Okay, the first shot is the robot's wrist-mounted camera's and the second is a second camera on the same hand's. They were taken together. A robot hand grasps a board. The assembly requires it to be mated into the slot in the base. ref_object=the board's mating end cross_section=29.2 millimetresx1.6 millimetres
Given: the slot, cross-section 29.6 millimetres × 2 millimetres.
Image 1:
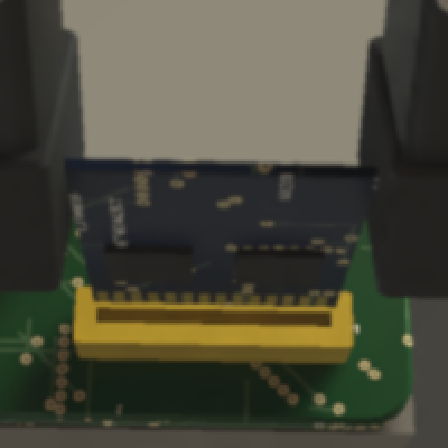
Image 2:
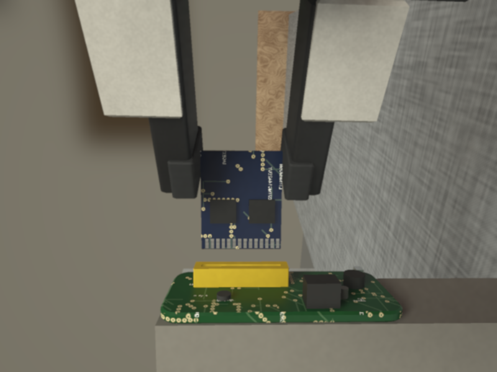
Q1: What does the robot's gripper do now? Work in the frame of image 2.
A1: It's lined up and straight, so slide it straight in.
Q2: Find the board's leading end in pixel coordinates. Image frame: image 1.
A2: [215, 299]
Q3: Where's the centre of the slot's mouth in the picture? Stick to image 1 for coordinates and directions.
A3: [214, 316]
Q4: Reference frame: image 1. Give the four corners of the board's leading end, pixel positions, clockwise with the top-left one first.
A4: [94, 290], [335, 295], [336, 308], [93, 303]
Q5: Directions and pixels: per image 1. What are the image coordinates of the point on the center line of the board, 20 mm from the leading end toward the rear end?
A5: [218, 235]
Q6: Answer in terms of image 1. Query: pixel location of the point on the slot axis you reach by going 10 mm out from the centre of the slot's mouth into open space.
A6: [215, 289]
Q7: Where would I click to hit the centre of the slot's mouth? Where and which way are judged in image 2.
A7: [241, 265]
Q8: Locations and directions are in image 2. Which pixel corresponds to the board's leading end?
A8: [241, 248]
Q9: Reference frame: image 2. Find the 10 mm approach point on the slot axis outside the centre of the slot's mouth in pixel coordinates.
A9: [241, 239]
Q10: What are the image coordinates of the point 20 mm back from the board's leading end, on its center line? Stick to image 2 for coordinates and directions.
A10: [241, 195]
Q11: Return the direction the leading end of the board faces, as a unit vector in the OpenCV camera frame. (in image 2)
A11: [-0.01, 0.99, 0.13]
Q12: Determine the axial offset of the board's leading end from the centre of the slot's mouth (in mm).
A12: 6.5
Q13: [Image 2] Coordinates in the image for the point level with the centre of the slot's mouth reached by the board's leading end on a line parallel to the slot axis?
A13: [241, 265]
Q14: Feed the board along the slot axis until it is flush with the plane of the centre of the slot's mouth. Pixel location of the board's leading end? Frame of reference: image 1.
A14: [214, 316]
